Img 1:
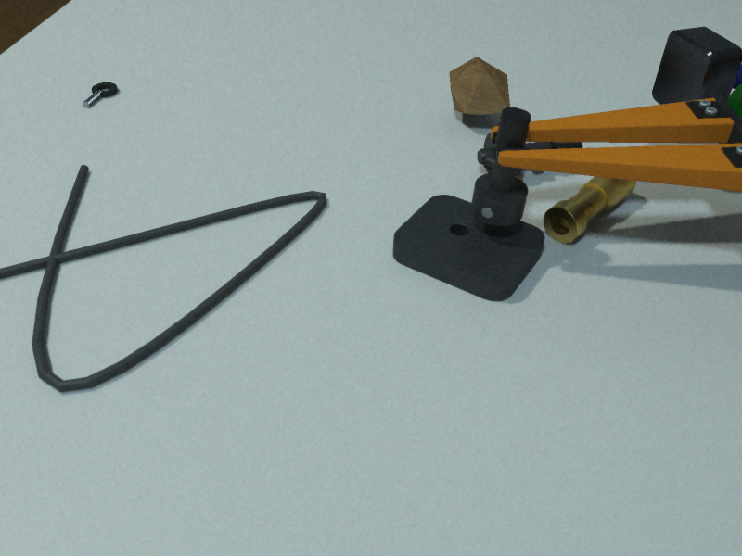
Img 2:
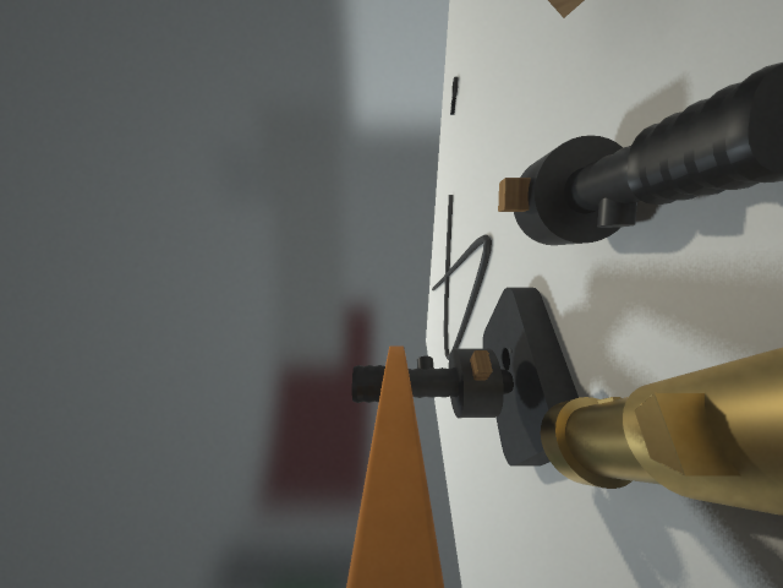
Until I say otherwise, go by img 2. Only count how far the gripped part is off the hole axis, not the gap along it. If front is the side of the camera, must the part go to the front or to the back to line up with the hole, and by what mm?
To the back, 15.4 mm.
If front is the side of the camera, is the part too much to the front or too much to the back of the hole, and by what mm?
Too much to the front, 15.4 mm.
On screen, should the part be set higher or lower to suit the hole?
higher
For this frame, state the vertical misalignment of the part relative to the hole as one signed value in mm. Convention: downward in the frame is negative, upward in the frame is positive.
-9.6 mm
